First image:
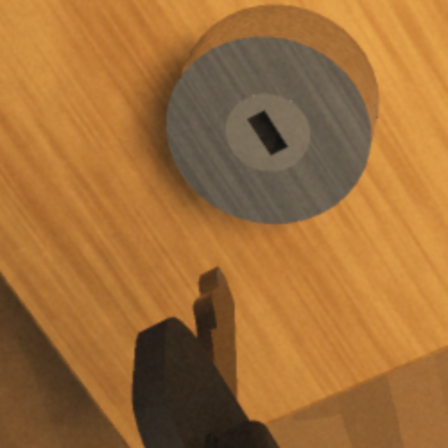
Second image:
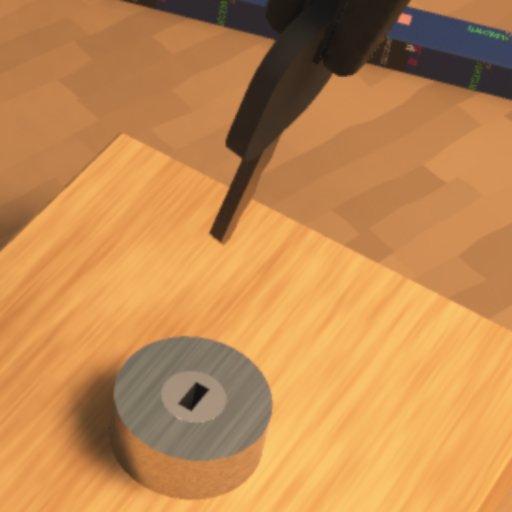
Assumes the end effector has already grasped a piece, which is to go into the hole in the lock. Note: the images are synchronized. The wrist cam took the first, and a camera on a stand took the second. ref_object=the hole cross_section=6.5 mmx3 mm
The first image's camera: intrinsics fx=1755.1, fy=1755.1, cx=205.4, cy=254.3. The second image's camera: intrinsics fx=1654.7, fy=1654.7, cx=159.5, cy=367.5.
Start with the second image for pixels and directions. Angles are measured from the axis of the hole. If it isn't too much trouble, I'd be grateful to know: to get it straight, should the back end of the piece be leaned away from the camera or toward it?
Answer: Away
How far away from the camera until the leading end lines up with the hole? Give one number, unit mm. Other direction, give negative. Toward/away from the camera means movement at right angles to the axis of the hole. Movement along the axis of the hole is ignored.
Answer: -0.6
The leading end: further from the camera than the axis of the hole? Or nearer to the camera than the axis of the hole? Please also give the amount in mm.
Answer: 0.6 mm further
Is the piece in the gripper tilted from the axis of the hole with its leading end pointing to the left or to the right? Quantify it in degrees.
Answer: 9° left
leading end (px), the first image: [212, 276]
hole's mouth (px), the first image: [267, 132]
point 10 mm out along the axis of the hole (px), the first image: [257, 164]
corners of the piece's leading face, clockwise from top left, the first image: [200, 274], [218, 265], [225, 277], [207, 286]
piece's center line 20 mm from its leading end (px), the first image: [213, 354]
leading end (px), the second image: [220, 238]
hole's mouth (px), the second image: [193, 396]
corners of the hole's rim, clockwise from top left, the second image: [196, 381], [209, 389], [191, 411], [177, 403]
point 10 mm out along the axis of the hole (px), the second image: [200, 361]
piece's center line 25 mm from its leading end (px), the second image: [264, 142]
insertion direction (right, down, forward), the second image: [-0.10, 0.64, 0.76]
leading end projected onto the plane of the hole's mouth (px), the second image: [191, 393]
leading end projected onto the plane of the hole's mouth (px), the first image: [262, 132]
